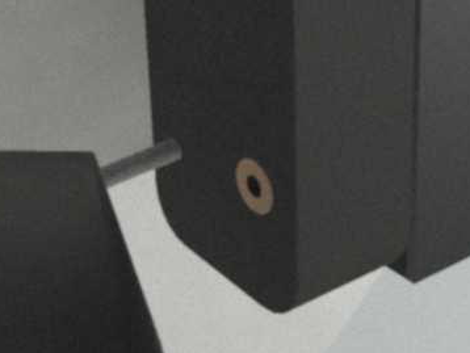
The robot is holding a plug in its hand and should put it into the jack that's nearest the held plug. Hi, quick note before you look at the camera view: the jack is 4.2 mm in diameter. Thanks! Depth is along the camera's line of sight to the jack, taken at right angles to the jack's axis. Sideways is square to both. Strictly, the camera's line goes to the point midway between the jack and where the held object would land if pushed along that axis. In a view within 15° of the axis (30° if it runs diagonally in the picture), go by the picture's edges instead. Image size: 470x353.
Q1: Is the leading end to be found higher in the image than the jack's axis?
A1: yes
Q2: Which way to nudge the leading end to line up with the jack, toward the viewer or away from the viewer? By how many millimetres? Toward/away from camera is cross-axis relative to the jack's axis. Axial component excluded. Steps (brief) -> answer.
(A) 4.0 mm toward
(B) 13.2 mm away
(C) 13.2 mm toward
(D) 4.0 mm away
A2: Leading end at (177, 147), jack at (254, 186)
Gap along the axis ≈ 4.3 mm
Pushed straight in, it lands at (196, 141)
Its miss has a component of 37.8 px away from the viewer
Scale that way ≈ 2.86 px/mm
Offset = 37.8 / 2.86 = 13.2 mm
Answer: C
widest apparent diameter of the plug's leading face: 15 px
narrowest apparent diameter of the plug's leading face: 7 px
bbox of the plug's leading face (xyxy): [173, 140, 182, 154]
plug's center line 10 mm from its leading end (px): (132, 166)
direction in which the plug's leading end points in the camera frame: [0.86, -0.26, 0.44]
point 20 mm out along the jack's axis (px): (157, 223)
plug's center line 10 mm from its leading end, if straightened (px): (132, 163)
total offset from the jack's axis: 17.1 mm
